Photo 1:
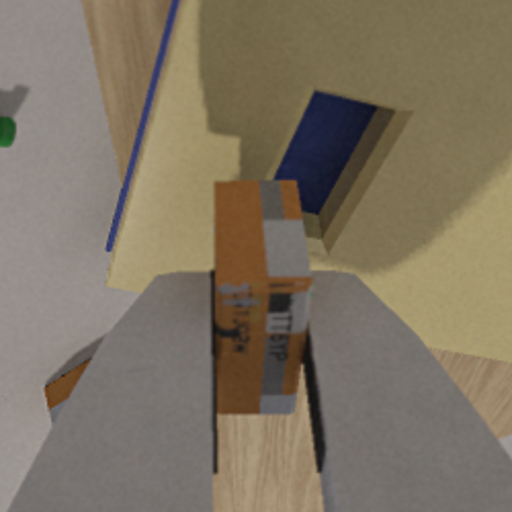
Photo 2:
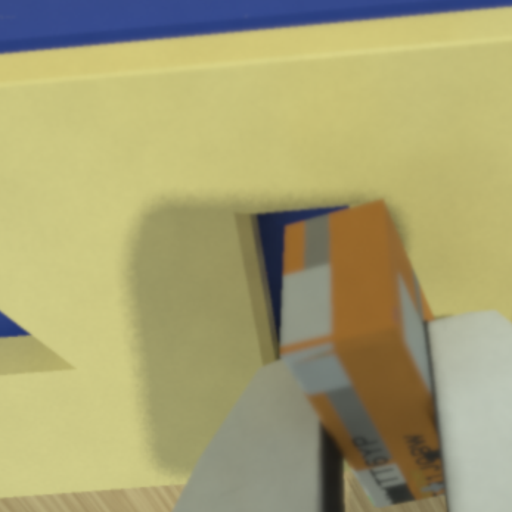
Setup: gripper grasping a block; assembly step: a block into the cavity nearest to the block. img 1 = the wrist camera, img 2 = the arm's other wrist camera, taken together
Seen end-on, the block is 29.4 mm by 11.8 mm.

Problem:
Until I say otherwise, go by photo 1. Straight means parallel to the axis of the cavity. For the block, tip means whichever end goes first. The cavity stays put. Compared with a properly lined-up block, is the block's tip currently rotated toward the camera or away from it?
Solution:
The tip is rotated 2° away from the camera.
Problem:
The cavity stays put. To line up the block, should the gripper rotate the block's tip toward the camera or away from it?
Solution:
Rotate the tip 2° toward the camera.
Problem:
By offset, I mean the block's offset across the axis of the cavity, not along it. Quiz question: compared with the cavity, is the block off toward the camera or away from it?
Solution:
Away from it
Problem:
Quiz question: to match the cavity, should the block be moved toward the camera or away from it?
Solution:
Toward it
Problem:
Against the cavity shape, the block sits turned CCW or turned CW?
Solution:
CCW
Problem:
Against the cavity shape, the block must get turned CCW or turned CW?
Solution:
CW
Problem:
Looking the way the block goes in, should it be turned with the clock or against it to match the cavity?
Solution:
With it
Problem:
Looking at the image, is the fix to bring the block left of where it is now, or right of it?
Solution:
The fix is to bring it right.
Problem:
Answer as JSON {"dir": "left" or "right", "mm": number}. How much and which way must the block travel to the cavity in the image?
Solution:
{"dir": "right", "mm": 11.5}
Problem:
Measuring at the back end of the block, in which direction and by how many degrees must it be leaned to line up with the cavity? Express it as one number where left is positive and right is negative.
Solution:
+2°
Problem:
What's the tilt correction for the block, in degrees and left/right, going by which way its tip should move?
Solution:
2° right
